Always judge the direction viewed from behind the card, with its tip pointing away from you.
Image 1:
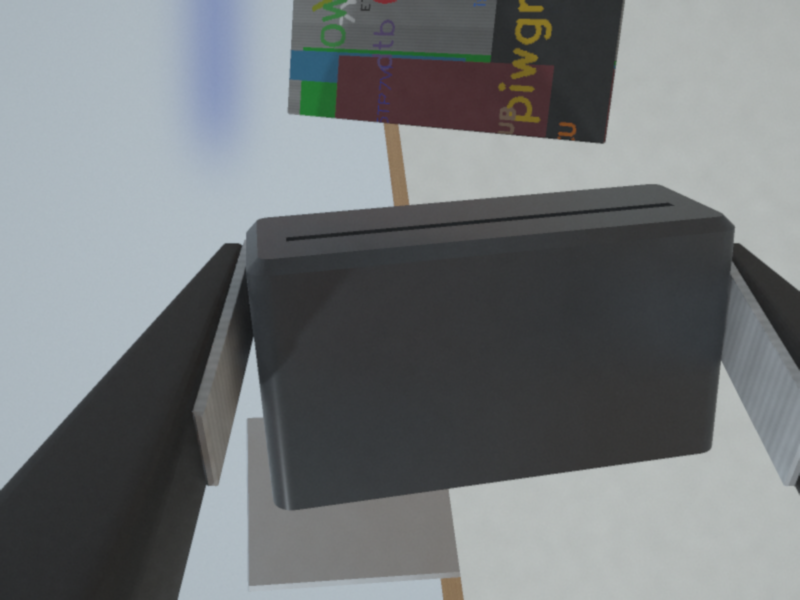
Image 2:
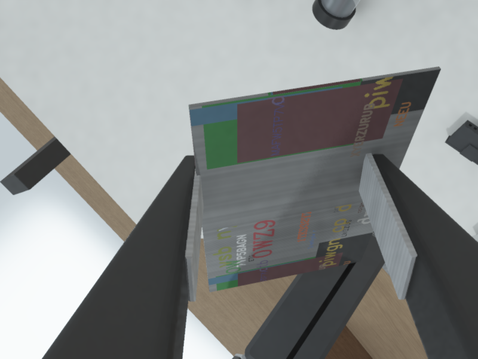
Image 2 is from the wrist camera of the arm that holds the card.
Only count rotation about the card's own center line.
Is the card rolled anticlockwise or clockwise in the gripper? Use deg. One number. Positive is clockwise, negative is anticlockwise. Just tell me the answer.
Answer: -11.9
